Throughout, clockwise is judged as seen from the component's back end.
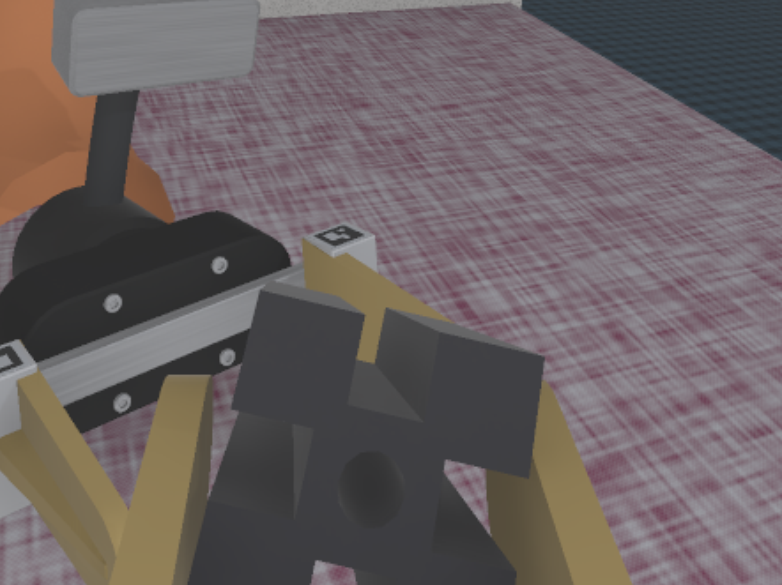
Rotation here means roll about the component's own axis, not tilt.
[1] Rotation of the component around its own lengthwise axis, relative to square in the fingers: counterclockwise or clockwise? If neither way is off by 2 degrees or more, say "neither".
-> clockwise
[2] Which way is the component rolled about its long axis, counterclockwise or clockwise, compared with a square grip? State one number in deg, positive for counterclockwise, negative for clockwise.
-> -11
